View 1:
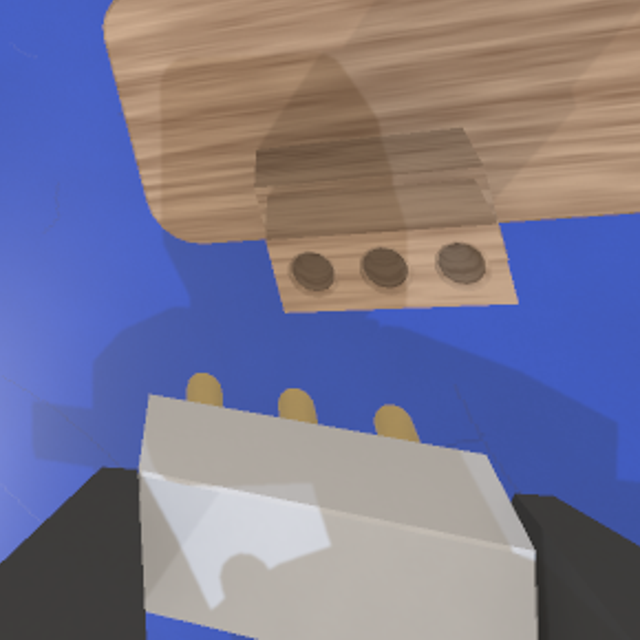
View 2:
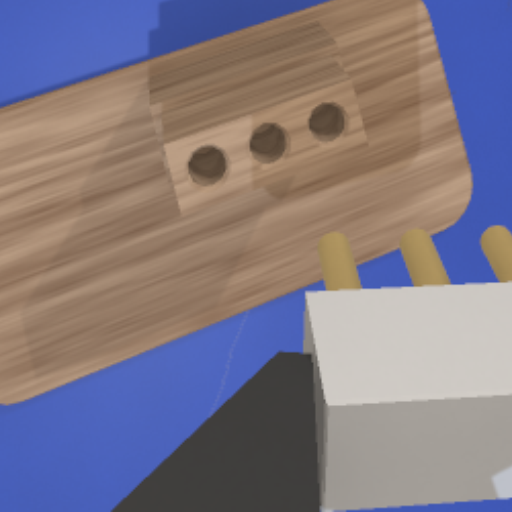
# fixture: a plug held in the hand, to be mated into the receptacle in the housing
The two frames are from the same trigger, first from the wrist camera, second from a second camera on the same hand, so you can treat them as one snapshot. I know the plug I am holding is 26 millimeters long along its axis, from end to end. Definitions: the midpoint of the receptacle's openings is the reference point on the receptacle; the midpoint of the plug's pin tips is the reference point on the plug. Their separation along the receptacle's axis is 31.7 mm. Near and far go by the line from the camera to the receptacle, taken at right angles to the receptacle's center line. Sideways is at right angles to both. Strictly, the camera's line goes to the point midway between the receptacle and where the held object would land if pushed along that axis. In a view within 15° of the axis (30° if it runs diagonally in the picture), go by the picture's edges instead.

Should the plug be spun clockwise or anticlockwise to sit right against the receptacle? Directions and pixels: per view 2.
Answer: anticlockwise

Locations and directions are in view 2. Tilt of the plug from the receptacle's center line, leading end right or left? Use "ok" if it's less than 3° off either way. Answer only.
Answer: Right

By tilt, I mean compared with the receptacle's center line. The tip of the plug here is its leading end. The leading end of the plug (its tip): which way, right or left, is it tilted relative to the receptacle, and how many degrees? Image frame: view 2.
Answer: Right, 9°

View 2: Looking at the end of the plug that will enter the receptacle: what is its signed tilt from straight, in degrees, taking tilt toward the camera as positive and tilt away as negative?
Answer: 8°
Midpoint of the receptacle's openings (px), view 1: (386, 270)
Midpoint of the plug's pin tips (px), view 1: (296, 407)
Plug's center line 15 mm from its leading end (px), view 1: (311, 497)
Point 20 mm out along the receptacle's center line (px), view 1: (406, 363)
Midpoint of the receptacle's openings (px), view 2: (268, 146)
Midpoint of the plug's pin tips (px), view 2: (415, 243)
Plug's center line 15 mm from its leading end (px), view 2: (457, 346)
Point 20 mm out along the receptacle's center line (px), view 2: (293, 207)
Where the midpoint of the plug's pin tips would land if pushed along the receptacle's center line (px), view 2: (346, 138)
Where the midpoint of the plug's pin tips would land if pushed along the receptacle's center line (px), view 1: (292, 255)

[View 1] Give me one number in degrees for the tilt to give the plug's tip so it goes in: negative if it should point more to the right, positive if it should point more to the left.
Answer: -6°

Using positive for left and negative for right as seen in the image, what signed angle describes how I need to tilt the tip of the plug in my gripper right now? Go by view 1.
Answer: -6°
